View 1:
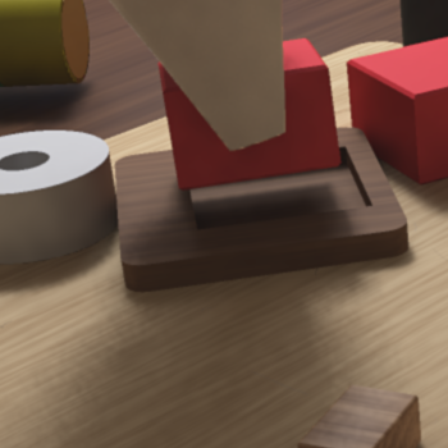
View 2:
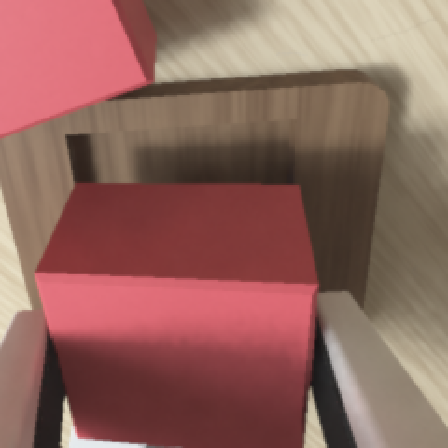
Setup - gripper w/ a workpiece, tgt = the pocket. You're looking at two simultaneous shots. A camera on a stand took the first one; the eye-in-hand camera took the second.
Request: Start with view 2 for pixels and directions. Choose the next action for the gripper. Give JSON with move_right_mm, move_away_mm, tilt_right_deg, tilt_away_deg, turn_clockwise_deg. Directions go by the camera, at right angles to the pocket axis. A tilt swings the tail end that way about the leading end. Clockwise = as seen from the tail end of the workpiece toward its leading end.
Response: {"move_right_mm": -0.2, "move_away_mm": -4.8, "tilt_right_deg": 6, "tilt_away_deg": -1, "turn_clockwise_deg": 0}

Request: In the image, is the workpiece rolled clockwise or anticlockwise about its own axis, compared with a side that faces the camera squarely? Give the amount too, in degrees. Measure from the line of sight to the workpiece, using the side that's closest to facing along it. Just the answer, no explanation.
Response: anticlockwise, 7°
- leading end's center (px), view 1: [253, 159]
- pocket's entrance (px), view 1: [275, 185]
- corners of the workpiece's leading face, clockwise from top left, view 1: [176, 153], [317, 132], [337, 166], [183, 190]
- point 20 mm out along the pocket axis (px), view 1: [267, 113]
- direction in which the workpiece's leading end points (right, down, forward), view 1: [0.12, 0.92, 0.36]
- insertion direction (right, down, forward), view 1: [0.08, 0.88, 0.46]
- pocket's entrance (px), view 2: [184, 220]
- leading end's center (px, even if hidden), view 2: [188, 264]
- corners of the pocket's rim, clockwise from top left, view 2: [65, 134], [296, 119], [288, 295], [95, 302]
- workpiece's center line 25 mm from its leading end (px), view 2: [177, 374]
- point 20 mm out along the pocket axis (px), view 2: [188, 289]
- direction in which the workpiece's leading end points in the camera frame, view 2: [0.16, -0.48, 0.86]
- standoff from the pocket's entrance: 8 mm
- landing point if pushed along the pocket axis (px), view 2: [186, 239]
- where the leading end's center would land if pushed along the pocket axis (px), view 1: [257, 188]

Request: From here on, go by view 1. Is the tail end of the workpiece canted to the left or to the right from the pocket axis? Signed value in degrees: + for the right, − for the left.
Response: -2

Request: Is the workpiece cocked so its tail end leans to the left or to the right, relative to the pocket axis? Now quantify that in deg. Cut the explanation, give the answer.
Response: left, 2°
